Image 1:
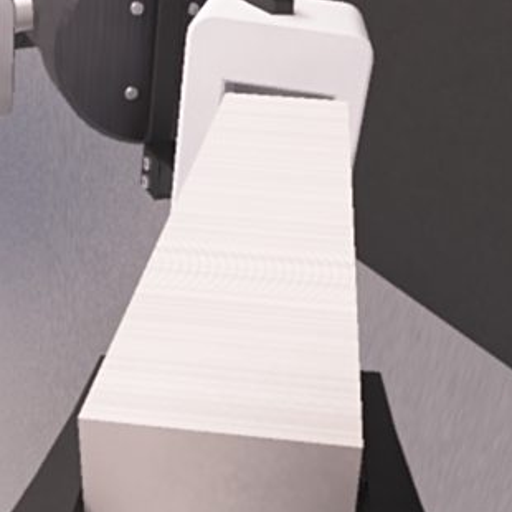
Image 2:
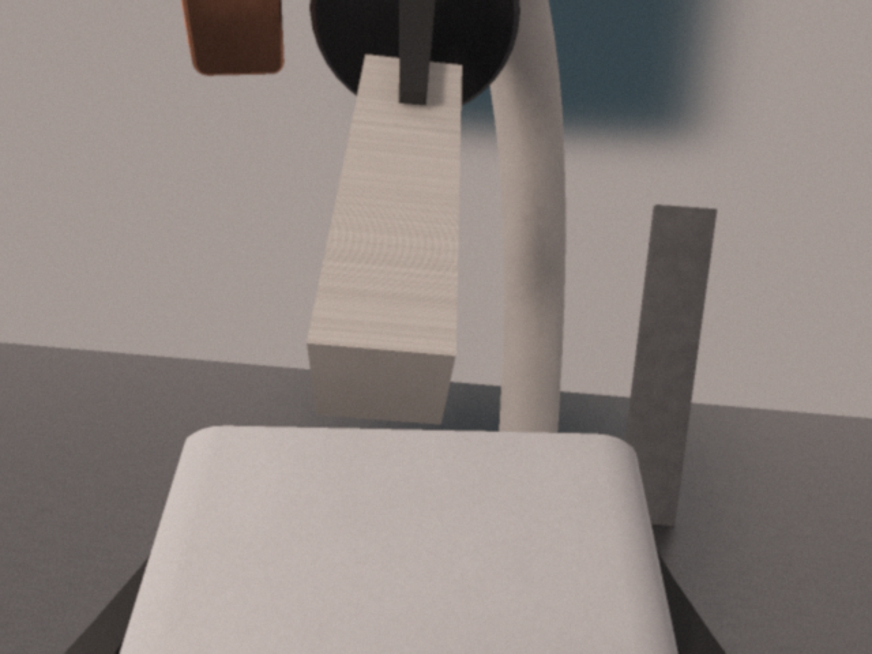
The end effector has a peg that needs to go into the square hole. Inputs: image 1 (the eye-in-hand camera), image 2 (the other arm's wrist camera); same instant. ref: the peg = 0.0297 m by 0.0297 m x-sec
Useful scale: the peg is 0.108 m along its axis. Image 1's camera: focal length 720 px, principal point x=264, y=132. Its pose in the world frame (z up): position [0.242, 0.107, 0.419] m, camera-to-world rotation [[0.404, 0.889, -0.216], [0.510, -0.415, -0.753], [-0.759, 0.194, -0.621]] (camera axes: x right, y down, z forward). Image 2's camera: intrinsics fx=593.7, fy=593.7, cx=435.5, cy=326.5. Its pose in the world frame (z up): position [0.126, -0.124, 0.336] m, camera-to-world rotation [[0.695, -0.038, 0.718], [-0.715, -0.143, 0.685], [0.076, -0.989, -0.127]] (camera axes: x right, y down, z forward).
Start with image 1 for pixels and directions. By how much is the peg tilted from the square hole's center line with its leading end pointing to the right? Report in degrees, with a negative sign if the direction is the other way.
+2
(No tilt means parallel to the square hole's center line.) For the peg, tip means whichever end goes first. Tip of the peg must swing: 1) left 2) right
1
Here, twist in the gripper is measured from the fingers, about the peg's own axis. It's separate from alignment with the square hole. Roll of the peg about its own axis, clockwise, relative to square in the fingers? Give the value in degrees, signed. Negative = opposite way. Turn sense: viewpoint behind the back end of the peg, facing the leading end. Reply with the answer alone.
0
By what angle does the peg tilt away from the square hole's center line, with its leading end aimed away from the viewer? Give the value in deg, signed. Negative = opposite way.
-1
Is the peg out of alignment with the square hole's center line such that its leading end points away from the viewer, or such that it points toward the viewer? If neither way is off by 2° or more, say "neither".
neither
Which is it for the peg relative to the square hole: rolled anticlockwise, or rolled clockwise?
Anticlockwise
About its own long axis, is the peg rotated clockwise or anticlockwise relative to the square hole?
Anticlockwise
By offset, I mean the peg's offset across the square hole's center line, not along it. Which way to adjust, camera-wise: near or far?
Far.
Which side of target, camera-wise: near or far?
Near.
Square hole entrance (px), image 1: x=272, y=141
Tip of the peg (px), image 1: x=283, y=153
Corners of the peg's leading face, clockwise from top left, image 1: x=225, y=93, x=347, y=101, x=337, y=210, x=223, y=201
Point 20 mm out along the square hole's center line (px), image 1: x=268, y=168
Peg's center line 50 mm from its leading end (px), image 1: x=264, y=258
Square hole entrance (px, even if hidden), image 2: x=408, y=498
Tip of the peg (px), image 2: x=380, y=387
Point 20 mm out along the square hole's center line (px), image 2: x=413, y=405
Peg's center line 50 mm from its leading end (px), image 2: x=397, y=227
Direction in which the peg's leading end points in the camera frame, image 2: [-0.04, 0.80, -0.60]
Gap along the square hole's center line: 0.0262 m
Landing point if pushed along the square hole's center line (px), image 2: x=369, y=504
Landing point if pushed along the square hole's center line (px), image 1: x=286, y=118
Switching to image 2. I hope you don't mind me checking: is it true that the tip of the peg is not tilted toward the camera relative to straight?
Yes
